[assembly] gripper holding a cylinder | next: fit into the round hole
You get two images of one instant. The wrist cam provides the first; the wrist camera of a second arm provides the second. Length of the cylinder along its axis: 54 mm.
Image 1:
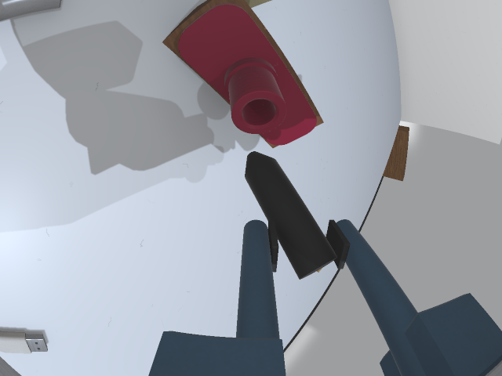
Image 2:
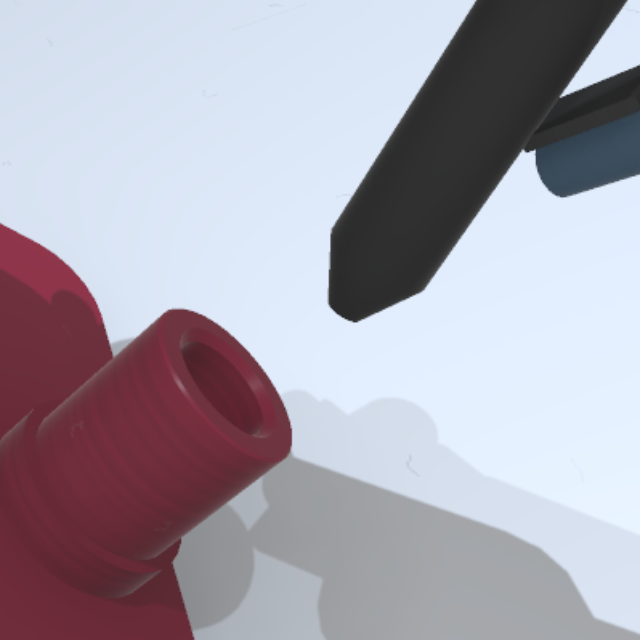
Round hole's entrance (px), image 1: [259, 114]
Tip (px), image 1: [252, 155]
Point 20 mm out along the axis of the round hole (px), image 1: [267, 146]
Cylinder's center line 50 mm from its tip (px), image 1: [313, 259]
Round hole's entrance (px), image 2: [229, 381]
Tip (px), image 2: [343, 310]
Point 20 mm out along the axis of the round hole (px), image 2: [342, 289]
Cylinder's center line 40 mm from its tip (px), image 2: [516, 51]
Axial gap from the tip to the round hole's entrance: 15.1 mm
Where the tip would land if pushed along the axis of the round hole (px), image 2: [264, 374]
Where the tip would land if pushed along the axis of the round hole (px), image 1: [248, 132]
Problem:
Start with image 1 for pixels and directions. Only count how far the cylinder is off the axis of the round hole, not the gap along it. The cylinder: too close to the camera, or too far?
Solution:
Too far
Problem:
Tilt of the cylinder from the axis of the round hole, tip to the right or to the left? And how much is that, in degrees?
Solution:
Left, 17°
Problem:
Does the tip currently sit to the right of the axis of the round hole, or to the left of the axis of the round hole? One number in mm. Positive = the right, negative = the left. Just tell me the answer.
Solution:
-6.8
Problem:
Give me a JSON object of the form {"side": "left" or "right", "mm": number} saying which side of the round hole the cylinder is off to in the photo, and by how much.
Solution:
{"side": "left", "mm": 6.8}
